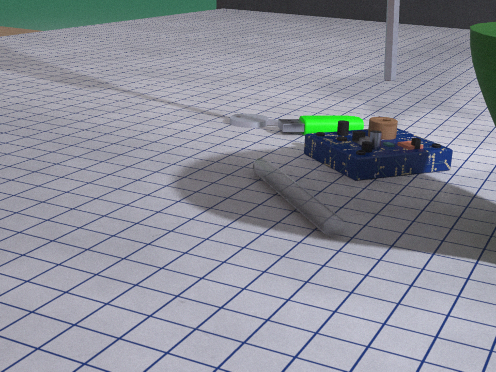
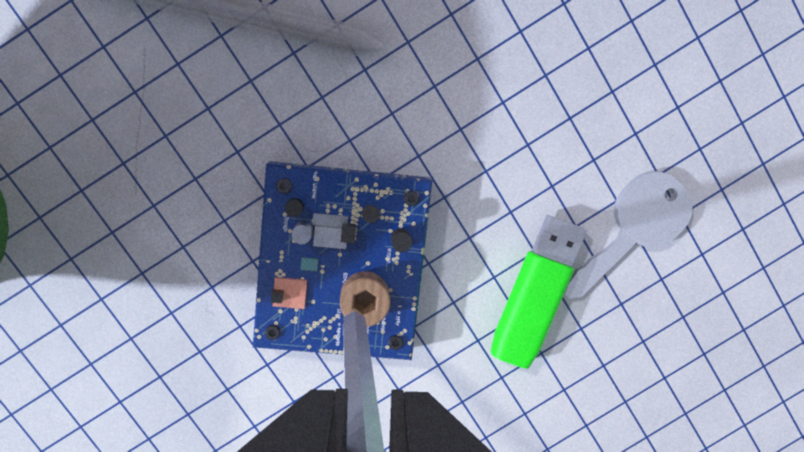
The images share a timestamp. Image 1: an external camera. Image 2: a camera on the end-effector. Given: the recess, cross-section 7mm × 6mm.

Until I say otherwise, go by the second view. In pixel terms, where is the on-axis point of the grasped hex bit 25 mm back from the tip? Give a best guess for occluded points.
[356, 355]

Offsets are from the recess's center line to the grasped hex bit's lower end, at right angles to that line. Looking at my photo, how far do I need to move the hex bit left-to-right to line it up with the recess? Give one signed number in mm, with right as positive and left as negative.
+3 mm

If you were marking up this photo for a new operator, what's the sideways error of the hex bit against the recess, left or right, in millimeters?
Left, 3 mm

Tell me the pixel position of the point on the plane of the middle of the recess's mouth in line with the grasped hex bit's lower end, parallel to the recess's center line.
[354, 299]

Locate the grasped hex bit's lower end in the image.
[354, 322]

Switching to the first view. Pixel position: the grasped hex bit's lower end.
[389, 80]

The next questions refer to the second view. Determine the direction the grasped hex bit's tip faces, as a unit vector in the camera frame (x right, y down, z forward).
[-0.09, -0.13, 0.99]

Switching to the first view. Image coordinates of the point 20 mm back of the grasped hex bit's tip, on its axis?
[391, 37]

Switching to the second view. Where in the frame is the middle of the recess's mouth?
[365, 303]

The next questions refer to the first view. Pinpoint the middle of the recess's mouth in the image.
[383, 119]

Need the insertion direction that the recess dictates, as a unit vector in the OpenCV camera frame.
[-0.04, 0.95, 0.31]

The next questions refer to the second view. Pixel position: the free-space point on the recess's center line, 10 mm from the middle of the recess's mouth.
[365, 313]

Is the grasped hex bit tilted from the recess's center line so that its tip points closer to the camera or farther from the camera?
Farther

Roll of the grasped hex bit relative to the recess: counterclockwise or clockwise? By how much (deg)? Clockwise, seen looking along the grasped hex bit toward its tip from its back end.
4° counterclockwise

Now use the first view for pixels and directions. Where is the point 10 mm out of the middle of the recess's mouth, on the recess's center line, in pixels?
[385, 99]

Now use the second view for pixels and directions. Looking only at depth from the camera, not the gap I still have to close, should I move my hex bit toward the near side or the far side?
Toward the far side.

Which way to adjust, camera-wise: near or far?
Far.

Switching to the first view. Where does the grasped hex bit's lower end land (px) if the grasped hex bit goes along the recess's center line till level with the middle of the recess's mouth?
[385, 120]

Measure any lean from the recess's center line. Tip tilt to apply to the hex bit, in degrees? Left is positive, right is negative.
+3°

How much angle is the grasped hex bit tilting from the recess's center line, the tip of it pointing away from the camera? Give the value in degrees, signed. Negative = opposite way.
0
